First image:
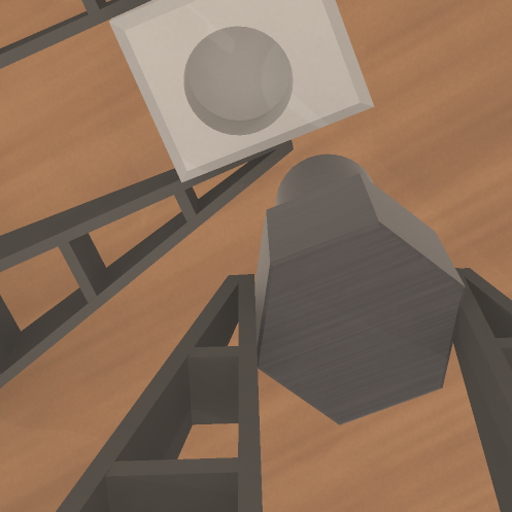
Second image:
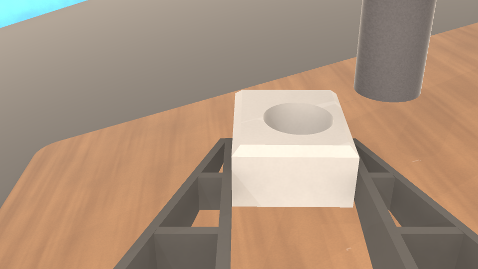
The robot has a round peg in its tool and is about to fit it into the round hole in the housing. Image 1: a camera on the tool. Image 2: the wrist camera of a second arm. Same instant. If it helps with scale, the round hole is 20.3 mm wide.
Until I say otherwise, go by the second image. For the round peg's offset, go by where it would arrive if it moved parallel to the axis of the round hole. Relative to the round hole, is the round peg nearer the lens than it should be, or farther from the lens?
Farther
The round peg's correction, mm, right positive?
-24.3 mm
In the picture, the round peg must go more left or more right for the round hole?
More left
